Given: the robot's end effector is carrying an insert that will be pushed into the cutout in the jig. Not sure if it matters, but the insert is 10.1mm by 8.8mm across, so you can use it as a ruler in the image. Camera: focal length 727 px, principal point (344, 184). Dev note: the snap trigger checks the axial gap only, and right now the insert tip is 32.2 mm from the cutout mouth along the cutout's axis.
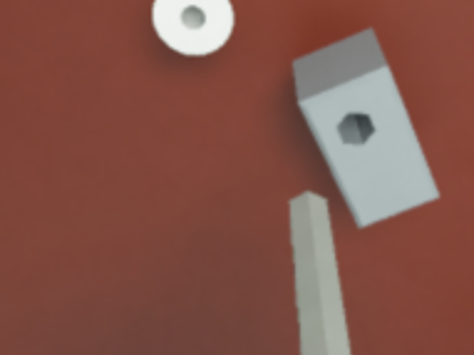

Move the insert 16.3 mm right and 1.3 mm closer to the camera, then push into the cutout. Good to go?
Not yet. Twist the insert 23° counterclockwise, as seen from its tail end. Then make that move, and push it straight in.
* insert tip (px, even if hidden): (307, 207)
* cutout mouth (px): (355, 129)
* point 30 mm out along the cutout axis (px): (371, 185)
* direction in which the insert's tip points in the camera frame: [-0.11, -0.54, 0.84]
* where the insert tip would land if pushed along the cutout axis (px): (299, 144)
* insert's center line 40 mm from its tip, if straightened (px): (322, 319)
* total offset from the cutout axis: 16.3 mm
